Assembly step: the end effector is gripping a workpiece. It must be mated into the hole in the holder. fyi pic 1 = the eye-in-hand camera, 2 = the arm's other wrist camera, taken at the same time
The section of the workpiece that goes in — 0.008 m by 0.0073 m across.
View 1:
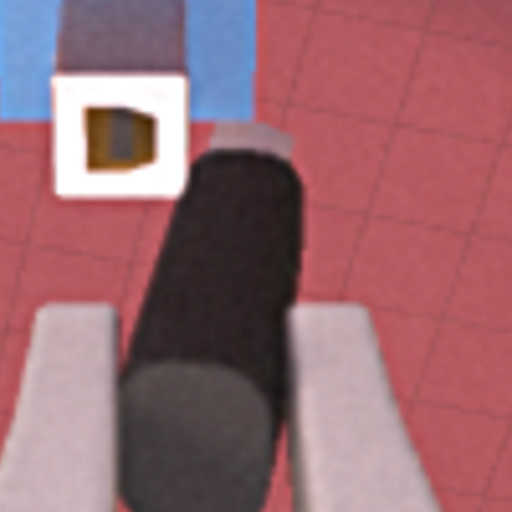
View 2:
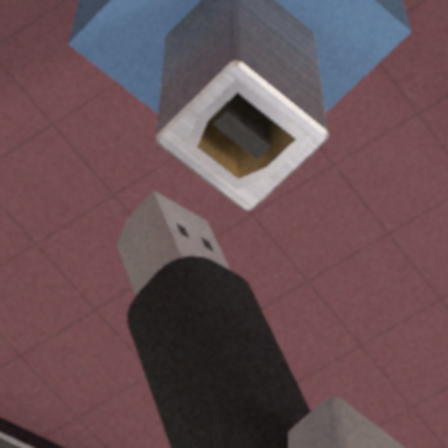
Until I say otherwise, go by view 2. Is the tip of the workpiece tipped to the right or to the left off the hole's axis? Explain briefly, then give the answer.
Tip at (157, 229)
30 mm back along its center line: (245, 439)
If it were straight, that would be at (141, 432)
The difference has a component of 104.3 px to the right
At about 11.59 px/mm, that's 104.3 / 11.59 = 9.0 mm
Its rear end leans asin(9.0 / 30) = 17° that way, so its tip points to the left
So: Left
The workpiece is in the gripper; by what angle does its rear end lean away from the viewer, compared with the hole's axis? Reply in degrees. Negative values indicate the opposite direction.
+4
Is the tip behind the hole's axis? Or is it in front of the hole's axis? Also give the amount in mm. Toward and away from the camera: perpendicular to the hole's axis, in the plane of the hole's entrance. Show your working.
View 2: tip at (157, 229), hole at (242, 139)
View 1: tip at (254, 161), hole at (120, 139)
Let g be the gap along the axis, d the offset away from view 2's camera, and s the offset to the right in view 2
s ≈ -8.7 mm
In view 2 it looks 9.2 mm out along the axis: 0.51 g + 0.86 d + 0.05 s = 9.2
In view 1 it looks 1.7 mm out along the axis: 0.59 g - 0.54 d - 0.6 s = 1.7
Solving: g = 2.8 mm, d = 9.6 mm
So: Behind, 9.6 mm
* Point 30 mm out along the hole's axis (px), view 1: (112, 374)
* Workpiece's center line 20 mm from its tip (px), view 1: (234, 253)
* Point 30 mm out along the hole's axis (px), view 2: (246, 321)
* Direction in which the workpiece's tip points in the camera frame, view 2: [-0.31, -0.39, 0.87]
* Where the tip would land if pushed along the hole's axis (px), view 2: (159, 214)
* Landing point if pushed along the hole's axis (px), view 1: (252, 143)
